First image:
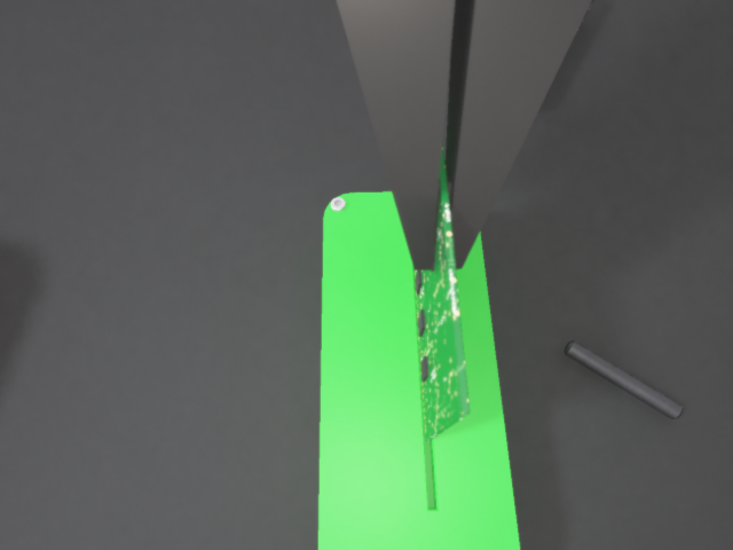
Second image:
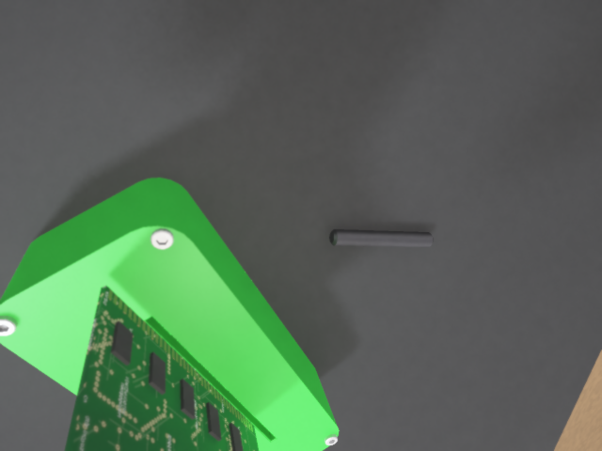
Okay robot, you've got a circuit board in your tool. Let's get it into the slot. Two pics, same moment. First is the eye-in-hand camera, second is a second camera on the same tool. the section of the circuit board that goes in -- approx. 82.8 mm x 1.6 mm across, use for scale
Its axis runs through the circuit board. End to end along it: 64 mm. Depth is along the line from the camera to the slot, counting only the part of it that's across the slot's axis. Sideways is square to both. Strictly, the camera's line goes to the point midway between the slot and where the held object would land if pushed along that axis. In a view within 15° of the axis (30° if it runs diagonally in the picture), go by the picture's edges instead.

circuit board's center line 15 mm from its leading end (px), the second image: (194, 410)
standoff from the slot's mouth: 2.7 mm
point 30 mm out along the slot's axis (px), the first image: (434, 344)
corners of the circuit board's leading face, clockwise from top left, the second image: (105, 291), (111, 288), (251, 423), (248, 425)
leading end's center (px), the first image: (419, 312)
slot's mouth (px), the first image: (423, 368)
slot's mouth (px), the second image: (221, 390)
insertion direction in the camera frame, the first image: [0.01, 0.39, 0.92]
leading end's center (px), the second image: (191, 369)
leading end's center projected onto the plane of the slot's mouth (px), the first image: (418, 314)
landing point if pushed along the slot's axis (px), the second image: (191, 362)
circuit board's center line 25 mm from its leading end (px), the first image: (427, 284)
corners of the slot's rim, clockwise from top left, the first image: (412, 256), (419, 256), (436, 504), (428, 504)
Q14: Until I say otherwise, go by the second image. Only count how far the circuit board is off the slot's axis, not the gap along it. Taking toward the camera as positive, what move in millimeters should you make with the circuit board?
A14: -16.3 mm
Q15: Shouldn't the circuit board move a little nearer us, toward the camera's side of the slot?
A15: No
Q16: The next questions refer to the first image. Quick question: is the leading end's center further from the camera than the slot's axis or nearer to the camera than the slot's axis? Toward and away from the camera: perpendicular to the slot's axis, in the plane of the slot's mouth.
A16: further
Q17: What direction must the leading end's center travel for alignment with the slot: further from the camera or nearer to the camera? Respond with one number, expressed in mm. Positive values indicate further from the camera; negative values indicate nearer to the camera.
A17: -17.0
